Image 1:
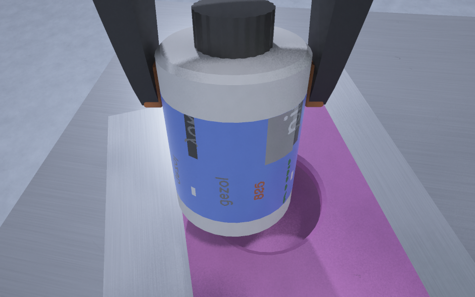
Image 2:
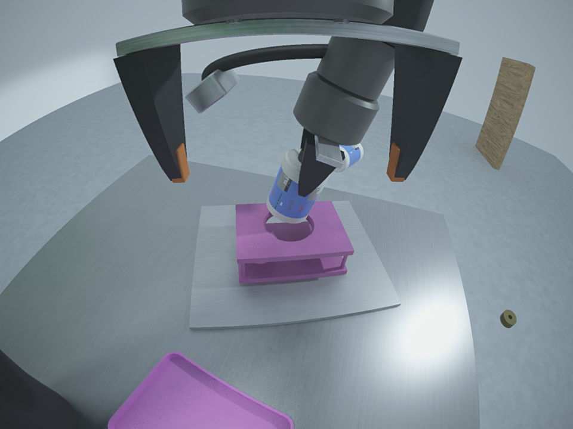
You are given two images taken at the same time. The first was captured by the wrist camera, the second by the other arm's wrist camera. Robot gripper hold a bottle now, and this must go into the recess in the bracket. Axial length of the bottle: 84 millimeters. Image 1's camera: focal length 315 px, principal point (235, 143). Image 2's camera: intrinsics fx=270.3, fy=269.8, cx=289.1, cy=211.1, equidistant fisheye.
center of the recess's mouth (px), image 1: (264, 193)
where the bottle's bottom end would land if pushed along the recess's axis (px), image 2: (286, 215)
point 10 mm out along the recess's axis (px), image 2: (289, 217)
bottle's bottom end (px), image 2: (286, 208)
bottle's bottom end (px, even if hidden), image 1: (234, 192)
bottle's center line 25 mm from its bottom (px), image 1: (234, 151)
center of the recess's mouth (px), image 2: (288, 223)
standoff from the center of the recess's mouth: 11.0 mm
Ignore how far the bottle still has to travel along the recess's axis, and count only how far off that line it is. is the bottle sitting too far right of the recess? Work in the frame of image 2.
no
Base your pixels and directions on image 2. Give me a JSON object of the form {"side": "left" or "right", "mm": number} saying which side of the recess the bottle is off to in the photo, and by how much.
{"side": "left", "mm": 4.4}
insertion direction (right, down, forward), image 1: [0.06, 0.60, 0.80]
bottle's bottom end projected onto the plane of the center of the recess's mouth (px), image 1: (235, 202)
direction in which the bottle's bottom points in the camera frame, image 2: [-0.34, 0.69, 0.64]
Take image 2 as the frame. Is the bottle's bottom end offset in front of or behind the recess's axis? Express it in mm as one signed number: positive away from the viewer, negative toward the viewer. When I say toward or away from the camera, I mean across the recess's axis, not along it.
15.0
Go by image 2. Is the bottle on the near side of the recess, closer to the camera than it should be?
No
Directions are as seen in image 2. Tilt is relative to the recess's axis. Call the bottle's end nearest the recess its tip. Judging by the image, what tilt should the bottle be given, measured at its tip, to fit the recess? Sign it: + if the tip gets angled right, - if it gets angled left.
15.7°
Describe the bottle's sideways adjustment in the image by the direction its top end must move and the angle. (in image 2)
Left, 15.7°
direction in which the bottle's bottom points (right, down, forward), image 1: [0.00, 0.79, 0.61]
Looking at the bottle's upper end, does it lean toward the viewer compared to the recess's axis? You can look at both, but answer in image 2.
yes
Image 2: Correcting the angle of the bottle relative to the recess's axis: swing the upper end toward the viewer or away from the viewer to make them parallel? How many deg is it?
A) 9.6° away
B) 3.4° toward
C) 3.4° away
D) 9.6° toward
C
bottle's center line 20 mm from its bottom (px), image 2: (292, 196)
